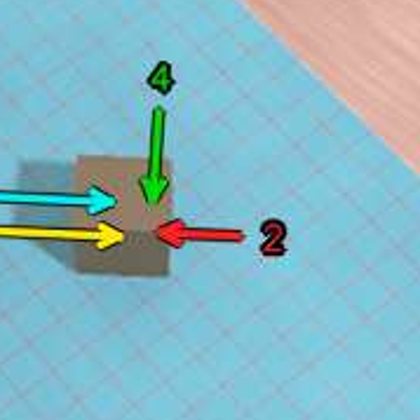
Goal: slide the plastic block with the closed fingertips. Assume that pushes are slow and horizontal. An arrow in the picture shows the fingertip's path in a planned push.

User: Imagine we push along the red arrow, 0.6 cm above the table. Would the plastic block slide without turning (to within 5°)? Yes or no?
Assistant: Yes
